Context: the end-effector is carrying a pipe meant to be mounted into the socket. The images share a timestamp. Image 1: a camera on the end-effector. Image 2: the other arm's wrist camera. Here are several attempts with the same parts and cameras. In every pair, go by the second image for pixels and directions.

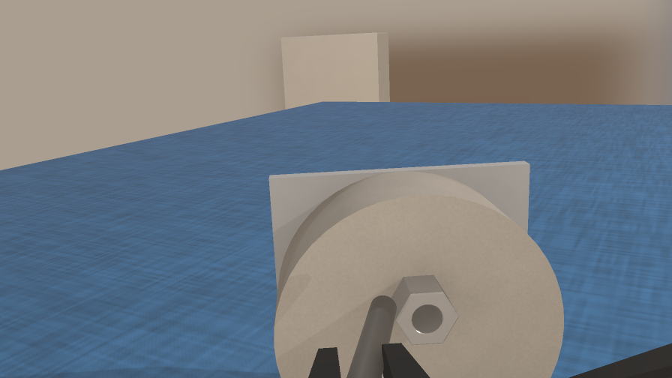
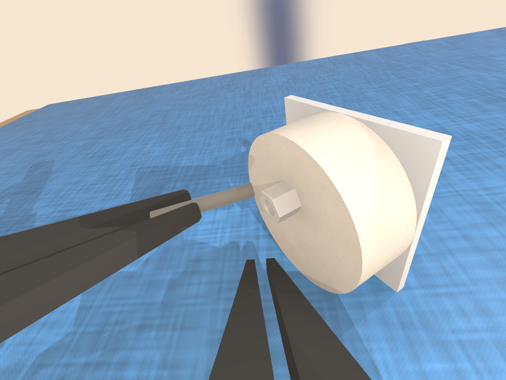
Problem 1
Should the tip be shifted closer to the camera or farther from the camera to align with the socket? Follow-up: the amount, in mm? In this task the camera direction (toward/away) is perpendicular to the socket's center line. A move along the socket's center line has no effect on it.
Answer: 5.8 mm closer
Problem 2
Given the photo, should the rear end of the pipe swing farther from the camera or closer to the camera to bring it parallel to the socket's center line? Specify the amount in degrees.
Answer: 10 degrees closer
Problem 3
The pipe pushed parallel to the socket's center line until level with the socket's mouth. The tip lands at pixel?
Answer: (254, 188)

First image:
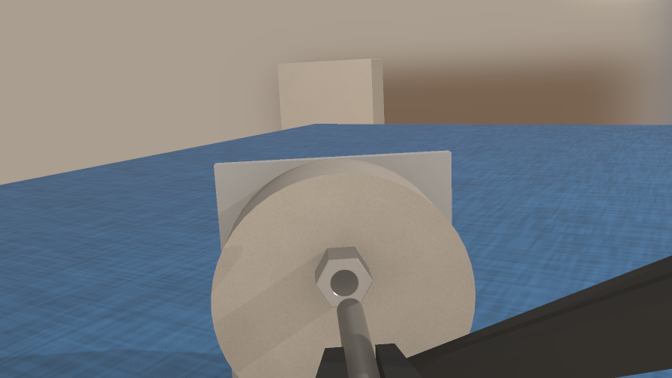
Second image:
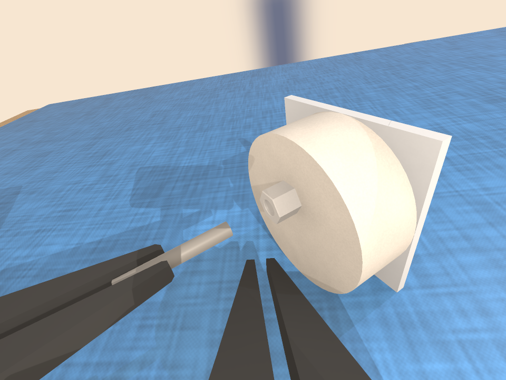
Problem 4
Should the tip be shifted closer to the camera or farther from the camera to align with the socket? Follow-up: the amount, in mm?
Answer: 0.1 mm farther
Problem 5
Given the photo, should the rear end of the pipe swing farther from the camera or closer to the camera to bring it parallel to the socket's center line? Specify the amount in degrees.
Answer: 0 degrees
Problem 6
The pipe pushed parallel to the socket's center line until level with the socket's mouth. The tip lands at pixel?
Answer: (268, 207)

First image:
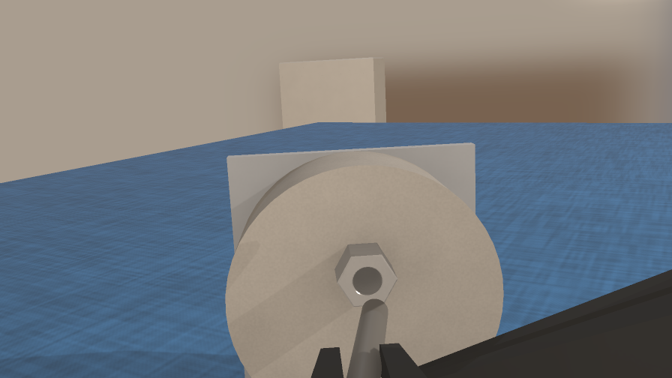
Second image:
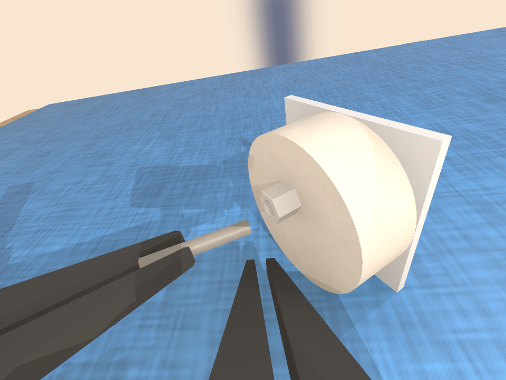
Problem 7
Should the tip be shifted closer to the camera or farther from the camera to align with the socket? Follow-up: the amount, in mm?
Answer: 2.3 mm closer
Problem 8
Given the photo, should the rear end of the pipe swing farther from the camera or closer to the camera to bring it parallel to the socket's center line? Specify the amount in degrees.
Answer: 7 degrees closer
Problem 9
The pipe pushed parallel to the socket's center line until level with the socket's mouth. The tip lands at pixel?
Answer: (270, 215)

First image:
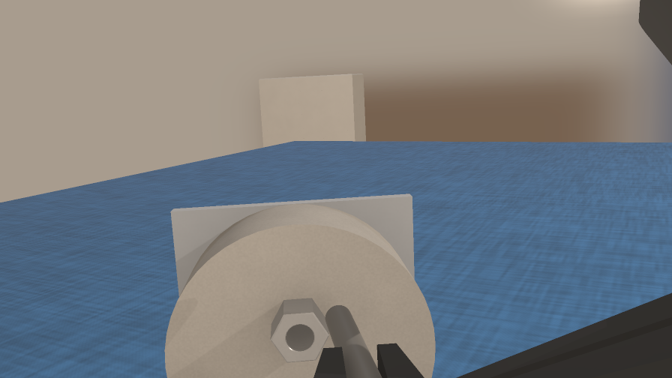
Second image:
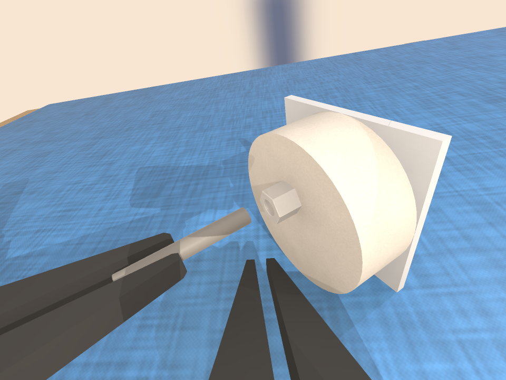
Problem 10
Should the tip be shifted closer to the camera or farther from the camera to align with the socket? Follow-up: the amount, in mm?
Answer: 15.4 mm farther
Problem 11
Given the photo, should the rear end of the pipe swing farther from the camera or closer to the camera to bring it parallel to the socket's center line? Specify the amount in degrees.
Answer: 4 degrees farther
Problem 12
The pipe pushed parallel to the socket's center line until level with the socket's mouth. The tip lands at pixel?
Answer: (279, 198)

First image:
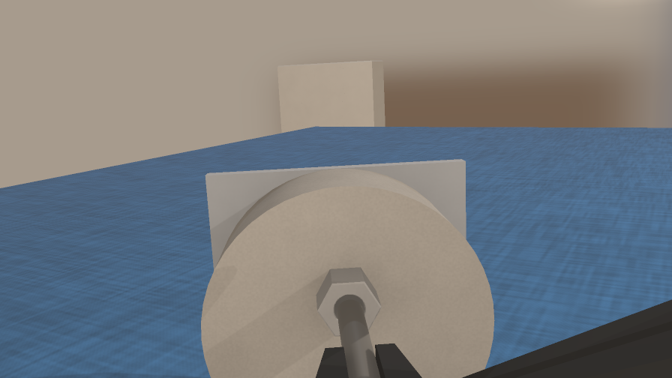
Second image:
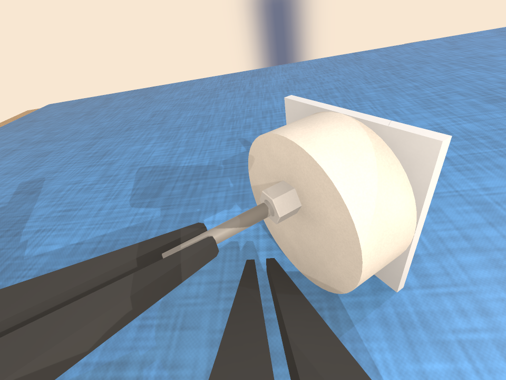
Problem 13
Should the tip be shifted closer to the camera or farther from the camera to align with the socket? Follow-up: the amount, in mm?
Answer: 0.0 mm
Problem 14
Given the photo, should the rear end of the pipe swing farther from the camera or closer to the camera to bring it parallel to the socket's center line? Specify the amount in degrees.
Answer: 0 degrees
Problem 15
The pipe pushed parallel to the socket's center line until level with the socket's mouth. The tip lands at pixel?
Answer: (268, 208)
